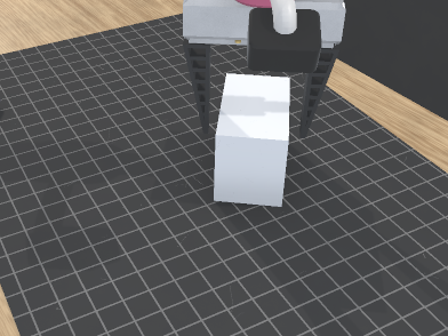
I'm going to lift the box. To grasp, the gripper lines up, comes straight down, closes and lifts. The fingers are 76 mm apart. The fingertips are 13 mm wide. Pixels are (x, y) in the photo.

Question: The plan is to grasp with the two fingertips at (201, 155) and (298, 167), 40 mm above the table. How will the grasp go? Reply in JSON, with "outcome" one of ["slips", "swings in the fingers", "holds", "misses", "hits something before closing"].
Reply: {"outcome": "holds"}
